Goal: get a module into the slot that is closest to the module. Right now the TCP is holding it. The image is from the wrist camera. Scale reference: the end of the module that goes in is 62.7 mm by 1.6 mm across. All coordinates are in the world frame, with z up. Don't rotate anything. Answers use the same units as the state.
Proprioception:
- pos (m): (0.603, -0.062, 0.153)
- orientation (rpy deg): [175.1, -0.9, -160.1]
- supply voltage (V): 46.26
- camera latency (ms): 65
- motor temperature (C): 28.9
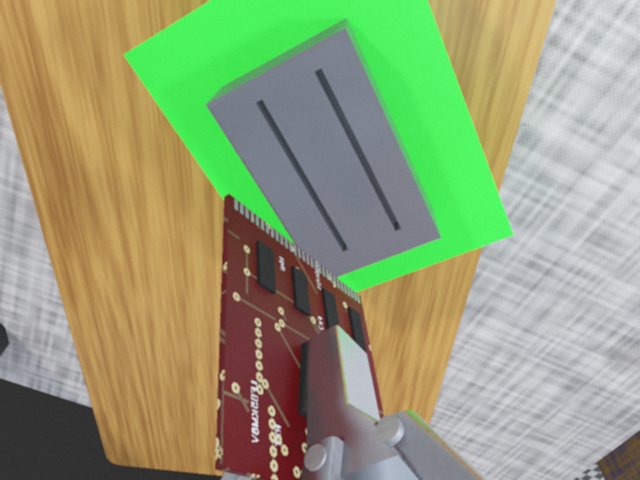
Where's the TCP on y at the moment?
-0.062

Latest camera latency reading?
65 ms

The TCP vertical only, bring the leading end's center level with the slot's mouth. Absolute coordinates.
(0.603, -0.062, 0.117)
